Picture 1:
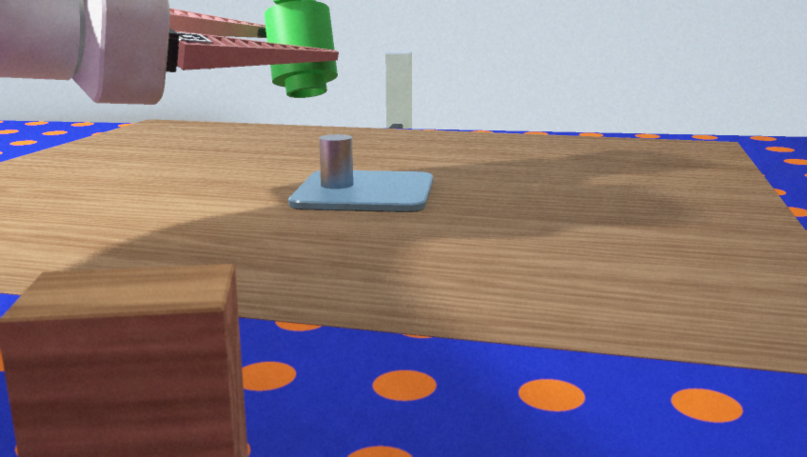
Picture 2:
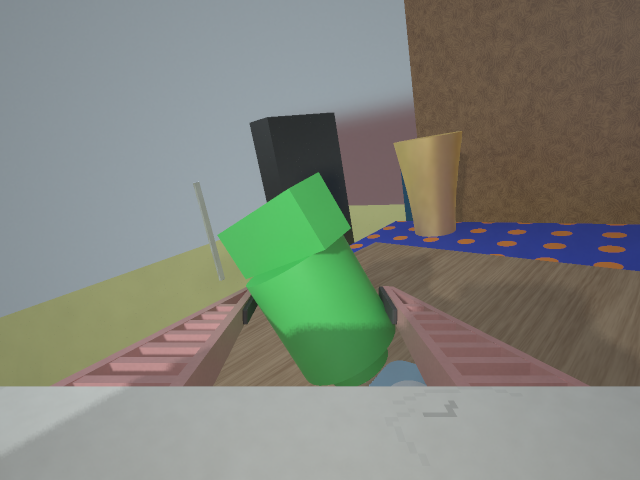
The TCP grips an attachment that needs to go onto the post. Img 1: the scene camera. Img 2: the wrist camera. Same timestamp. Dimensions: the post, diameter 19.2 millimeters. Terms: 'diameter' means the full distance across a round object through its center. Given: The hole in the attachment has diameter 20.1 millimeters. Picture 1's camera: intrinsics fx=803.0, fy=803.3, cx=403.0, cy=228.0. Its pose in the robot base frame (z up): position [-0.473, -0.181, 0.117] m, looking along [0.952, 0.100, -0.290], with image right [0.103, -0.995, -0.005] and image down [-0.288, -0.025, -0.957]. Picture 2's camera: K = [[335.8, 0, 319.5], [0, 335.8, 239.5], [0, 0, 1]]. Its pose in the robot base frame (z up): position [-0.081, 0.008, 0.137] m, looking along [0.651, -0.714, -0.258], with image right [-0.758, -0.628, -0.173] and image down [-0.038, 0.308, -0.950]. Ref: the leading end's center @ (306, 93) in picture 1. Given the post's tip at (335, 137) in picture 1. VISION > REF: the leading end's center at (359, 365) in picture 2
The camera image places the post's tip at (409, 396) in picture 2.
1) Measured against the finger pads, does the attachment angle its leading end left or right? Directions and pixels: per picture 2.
Right
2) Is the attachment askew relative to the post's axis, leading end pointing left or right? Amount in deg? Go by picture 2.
20.9° right
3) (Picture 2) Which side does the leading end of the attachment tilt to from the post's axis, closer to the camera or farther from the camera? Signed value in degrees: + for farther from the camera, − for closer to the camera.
-3.4
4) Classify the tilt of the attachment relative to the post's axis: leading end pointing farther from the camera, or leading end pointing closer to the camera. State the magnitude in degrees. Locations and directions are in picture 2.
3.4° closer
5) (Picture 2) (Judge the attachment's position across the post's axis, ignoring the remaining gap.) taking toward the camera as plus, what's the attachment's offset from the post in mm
+9.8 mm
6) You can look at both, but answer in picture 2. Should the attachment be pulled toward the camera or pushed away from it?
pushed
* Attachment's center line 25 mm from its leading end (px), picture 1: (301, 50)
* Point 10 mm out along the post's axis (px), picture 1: (335, 120)
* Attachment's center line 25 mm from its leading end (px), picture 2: (326, 310)
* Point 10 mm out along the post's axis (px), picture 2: (406, 375)
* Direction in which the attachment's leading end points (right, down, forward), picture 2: [0.51, 0.85, 0.14]
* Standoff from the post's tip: 24.1 mm
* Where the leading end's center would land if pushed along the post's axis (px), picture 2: (368, 417)
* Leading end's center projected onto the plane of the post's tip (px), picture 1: (308, 134)
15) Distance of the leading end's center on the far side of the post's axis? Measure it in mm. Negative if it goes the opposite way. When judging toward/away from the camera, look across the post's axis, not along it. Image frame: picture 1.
12.1
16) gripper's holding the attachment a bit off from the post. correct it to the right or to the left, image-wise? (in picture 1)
to the right
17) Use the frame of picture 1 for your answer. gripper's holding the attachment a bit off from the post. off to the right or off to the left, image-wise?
to the left
